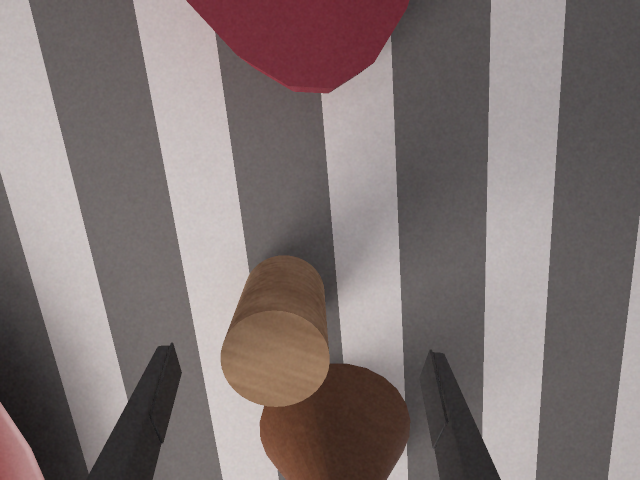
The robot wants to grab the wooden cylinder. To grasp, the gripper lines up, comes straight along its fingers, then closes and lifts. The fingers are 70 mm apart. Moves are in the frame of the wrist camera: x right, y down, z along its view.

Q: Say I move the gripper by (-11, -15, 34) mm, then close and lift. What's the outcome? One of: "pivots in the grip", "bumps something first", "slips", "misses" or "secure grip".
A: secure grip

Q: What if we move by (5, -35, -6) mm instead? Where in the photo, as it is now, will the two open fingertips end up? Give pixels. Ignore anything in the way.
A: (191, 234) and (448, 242)

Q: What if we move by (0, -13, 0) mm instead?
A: (177, 310) and (424, 317)

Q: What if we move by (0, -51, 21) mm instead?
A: (198, 187) and (409, 195)

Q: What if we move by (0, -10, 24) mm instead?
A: (201, 308) and (407, 314)
